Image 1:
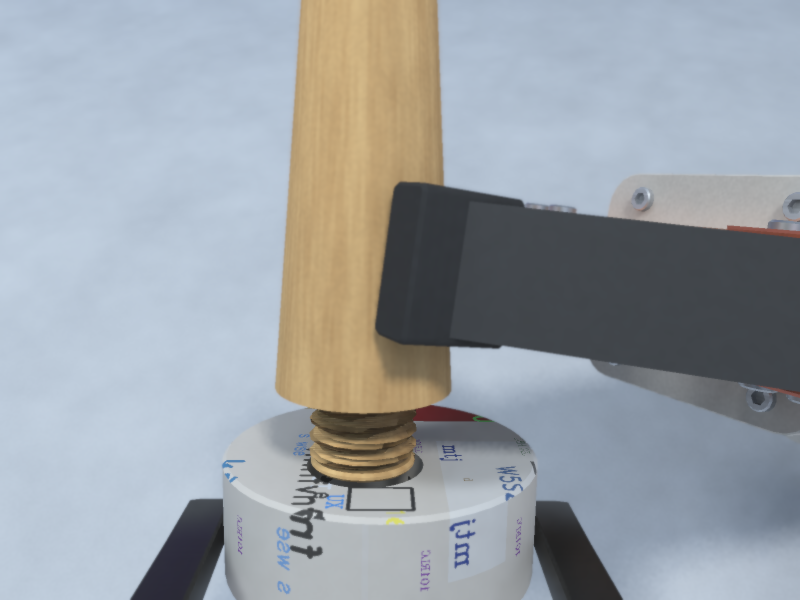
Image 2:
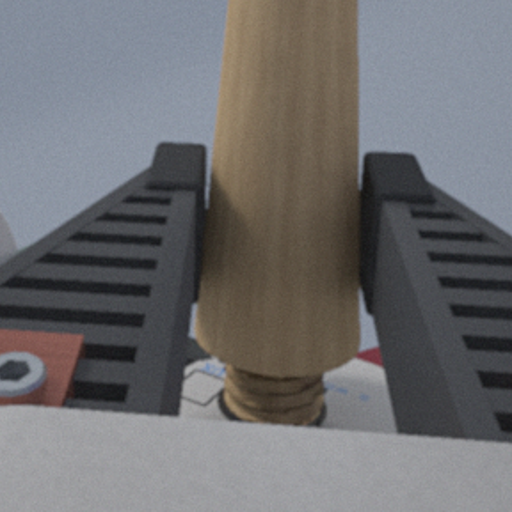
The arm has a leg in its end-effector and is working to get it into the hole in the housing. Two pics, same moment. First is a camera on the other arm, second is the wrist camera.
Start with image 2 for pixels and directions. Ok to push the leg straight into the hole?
Yes. It's lined up and straight, so push it straight in.

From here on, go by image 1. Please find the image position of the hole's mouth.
[365, 463]

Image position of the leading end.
[362, 462]

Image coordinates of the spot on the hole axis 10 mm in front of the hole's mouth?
[365, 399]

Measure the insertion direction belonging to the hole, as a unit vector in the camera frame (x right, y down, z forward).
[-0.02, 0.99, 0.17]

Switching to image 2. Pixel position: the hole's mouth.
[271, 403]

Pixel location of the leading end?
[272, 401]

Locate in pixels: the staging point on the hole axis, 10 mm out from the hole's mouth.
[274, 346]

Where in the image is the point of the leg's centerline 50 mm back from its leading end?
[287, 95]

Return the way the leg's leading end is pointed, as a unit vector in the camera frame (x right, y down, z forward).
[-0.02, 0.98, 0.19]

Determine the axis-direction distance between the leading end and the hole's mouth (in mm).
0 mm

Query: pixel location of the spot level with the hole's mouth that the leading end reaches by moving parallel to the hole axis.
[272, 402]

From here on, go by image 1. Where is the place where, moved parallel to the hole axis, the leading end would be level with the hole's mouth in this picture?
[362, 463]

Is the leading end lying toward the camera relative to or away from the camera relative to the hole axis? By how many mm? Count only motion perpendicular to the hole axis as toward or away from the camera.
0 mm
